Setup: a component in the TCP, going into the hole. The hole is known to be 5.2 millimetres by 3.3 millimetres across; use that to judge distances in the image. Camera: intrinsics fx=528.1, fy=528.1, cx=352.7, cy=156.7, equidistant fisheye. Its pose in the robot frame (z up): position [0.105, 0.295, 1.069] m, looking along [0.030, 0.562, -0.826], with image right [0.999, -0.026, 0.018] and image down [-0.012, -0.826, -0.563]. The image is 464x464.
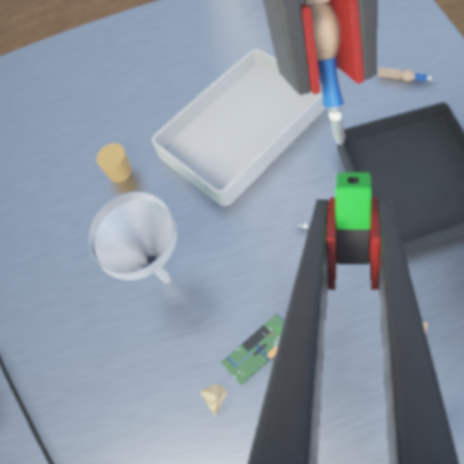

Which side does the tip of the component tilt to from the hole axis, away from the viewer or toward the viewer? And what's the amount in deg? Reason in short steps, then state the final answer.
If it were straight, the component would be seen about 70° from end-on
It's seen about 73° from end-on
Its rear end leans 73 - 70 = 3° away from the viewer, so its tip points toward the viewer
Final answer: Toward, 3°
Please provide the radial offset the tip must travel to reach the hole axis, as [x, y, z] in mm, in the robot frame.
[3.4, -1.6, 1.1]
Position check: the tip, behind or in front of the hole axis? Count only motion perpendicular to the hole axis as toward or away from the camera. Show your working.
Tip at [340, 143], hole at [353, 180]
Gap along the axis ≈ 10.0 mm
Pushed straight in, it lands at [340, 177]
Its miss has a component of 2.6 px away from the viewer
Scale that way ≈ 1.45 px/mm
Offset = 2.6 / 1.45 = 1.8 mm
Final answer: Behind
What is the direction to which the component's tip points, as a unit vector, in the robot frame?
[0.16, -0.60, -0.78]
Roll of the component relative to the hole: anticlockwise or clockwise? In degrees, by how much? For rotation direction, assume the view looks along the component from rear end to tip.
Can't tell exactly from this view: probably between 7° anticlockwise and 49° anticlockwise. I'd look again from closer, or from another side.
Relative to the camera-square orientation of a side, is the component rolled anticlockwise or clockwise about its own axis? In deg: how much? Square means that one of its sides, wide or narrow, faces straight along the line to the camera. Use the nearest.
Hard to tell from this view: probably between 11° clockwise and 31° anticlockwise. I'd look again from closer, or from another side.
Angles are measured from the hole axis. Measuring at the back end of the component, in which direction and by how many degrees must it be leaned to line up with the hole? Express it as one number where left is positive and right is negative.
-9°
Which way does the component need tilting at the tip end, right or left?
Left
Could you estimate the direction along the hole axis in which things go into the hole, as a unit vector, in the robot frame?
[0.00, -0.57, -0.82]
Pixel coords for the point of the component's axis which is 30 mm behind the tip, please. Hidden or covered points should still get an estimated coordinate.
[320, 33]
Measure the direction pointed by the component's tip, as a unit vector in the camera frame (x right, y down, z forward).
[0.16, 0.93, 0.32]
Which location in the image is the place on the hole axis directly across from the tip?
[353, 145]
